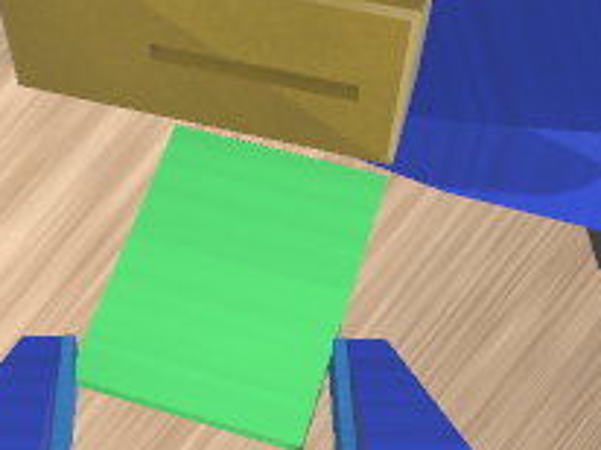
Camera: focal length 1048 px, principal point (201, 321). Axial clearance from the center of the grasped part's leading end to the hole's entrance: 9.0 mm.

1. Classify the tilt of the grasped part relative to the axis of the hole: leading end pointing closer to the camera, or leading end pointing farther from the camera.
Closer
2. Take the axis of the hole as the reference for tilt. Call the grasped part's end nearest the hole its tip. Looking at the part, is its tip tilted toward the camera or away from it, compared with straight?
toward
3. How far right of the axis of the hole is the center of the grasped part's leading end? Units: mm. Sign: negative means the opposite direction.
5.9
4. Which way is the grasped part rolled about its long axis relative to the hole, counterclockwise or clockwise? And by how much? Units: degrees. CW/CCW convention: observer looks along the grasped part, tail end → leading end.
0.1 degrees counterclockwise
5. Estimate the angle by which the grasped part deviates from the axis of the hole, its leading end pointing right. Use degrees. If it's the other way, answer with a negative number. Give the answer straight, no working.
0.9
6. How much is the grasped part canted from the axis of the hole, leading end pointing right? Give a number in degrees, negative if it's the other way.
0.9
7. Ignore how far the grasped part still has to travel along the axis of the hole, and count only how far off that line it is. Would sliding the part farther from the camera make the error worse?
Yes
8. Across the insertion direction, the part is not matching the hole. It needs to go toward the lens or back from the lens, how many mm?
Toward the lens, 0.8 mm.
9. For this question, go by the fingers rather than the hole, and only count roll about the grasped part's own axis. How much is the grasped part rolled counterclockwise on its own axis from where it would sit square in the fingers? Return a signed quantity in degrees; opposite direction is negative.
3.7
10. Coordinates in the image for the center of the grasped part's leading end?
(279, 154)
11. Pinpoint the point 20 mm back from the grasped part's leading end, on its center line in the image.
(221, 309)
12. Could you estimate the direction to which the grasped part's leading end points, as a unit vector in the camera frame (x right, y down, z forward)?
[0.32, -0.86, 0.40]
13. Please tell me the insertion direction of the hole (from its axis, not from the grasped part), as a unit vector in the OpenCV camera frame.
[0.29, -0.82, 0.49]
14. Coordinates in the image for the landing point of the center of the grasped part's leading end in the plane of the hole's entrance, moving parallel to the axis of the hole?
(300, 95)
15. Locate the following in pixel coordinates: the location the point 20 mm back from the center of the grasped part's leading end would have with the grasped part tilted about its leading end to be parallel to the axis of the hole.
(228, 303)
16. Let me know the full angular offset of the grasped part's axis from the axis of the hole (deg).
5.5
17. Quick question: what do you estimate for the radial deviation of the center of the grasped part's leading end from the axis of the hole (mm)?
6.0
